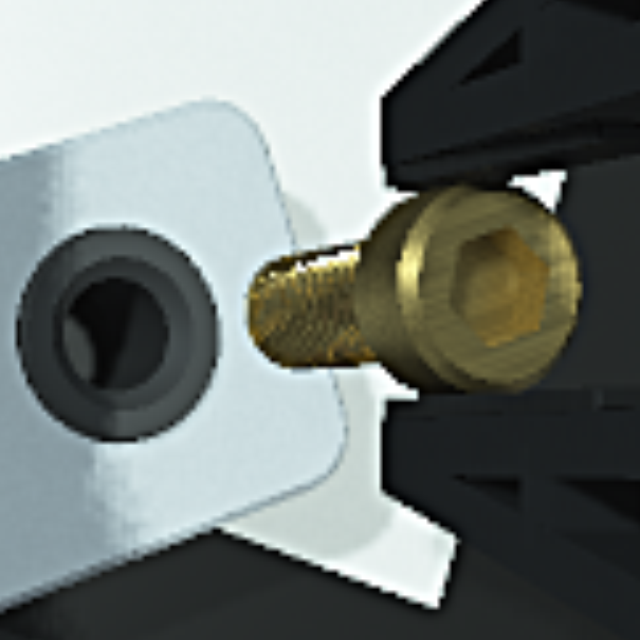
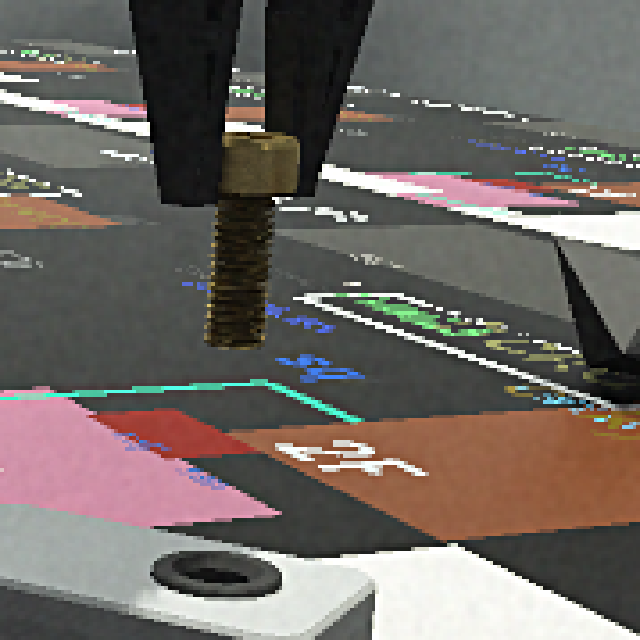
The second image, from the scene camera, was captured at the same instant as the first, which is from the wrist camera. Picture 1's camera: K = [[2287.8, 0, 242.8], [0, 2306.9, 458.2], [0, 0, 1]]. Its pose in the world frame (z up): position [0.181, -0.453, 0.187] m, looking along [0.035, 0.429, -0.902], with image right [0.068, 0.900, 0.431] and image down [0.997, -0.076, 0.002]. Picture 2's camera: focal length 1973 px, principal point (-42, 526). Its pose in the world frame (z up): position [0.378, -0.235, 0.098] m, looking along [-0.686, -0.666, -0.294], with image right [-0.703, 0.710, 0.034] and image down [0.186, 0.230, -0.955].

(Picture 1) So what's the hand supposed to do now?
It's lined up and straight, so push it straight in.
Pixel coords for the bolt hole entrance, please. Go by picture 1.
(124, 333)
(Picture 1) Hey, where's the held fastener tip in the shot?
(294, 312)
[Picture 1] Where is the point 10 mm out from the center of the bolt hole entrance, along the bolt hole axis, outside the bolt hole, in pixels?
(174, 327)
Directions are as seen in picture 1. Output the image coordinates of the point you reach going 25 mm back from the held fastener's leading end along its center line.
(489, 288)
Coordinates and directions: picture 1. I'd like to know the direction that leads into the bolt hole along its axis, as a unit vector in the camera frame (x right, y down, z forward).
[-0.43, 0.00, 0.90]
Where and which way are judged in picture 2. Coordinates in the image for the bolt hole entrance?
(217, 568)
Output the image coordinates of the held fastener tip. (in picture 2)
(234, 343)
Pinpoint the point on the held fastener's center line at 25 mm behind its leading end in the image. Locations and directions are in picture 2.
(250, 144)
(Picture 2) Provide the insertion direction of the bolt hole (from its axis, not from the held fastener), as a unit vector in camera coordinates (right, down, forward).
[-0.03, 0.96, 0.29]
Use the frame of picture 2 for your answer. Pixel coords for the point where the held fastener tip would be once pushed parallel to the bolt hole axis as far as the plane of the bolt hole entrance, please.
(217, 568)
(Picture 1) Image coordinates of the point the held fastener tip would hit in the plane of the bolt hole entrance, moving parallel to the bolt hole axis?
(123, 333)
